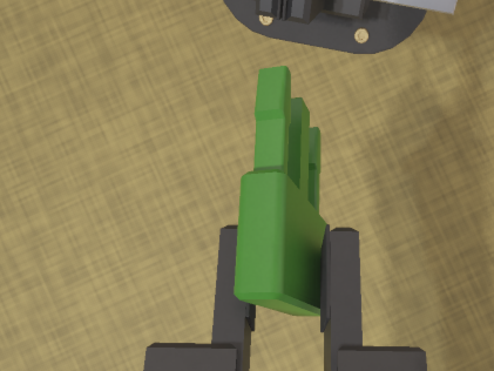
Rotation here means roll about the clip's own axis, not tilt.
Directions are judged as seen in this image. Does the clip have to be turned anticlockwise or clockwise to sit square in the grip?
clockwise
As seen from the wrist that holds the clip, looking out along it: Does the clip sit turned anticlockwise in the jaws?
yes
